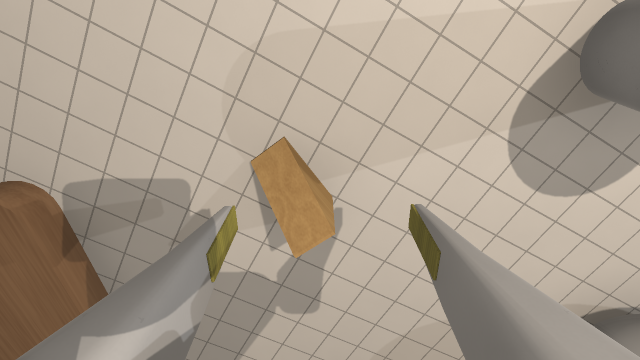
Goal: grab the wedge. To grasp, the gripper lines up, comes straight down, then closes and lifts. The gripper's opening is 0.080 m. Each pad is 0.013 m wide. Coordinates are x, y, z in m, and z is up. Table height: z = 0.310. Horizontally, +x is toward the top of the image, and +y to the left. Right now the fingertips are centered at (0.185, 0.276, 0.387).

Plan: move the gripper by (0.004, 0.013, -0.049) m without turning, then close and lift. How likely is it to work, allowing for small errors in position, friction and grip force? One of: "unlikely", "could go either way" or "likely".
unlikely

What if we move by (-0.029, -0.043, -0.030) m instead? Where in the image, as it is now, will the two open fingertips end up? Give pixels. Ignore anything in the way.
(327, 235) and (464, 234)

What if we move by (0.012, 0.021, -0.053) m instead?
(220, 154) and (353, 153)
